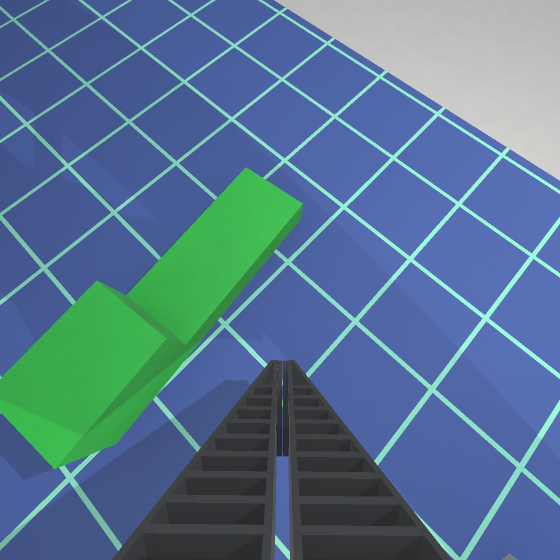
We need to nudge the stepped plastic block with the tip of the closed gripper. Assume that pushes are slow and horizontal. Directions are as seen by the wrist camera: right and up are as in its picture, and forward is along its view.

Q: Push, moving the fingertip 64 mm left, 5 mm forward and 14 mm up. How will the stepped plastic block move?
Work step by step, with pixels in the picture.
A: The push goes from [282, 372] to [147, 339].
In the picture, it goes mostly left.
The center of mass is at [158, 316]. Projected to the push's height, it's at [150, 312].
The push's line passes below the center of mass.
Pushing left, below the center of mass, turns it clockwise.
Answer: It slides, and turns clockwise by about 10° (seen from above).
